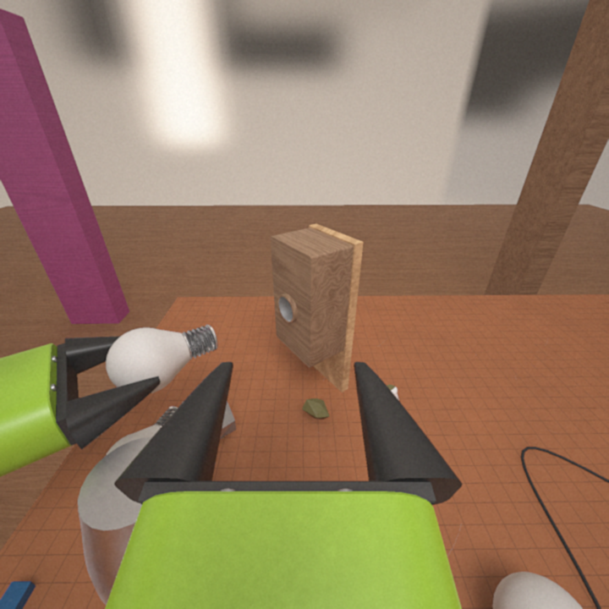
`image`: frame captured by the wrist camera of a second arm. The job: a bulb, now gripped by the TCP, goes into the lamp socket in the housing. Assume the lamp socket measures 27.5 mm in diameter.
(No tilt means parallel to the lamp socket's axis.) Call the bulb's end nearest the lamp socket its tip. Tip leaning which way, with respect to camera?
Away from the camera.

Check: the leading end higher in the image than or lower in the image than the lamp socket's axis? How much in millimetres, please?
0.9 mm lower

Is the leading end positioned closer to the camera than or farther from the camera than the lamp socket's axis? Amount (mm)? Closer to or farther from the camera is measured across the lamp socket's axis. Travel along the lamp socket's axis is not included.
Can't tell exactly from this view: probably between 6.0 mm closer and 4.0 mm farther. I'd look again from closer, or from another side.

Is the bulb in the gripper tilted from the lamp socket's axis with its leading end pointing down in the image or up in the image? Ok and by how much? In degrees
1° down

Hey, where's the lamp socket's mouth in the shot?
(285,309)

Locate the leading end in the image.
(212,337)

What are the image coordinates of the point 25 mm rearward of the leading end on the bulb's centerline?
(185,346)

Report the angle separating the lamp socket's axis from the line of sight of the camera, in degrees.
64

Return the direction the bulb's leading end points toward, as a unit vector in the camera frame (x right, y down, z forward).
[0.78, -0.27, 0.56]

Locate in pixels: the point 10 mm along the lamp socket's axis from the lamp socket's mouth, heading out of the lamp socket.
(277,312)

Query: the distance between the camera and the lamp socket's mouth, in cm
31.9 cm

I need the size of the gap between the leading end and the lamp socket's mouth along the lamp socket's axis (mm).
80.7

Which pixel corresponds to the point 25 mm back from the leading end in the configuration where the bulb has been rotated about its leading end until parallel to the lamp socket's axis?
(185,347)

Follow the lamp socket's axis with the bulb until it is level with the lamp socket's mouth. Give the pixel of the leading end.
(285,310)
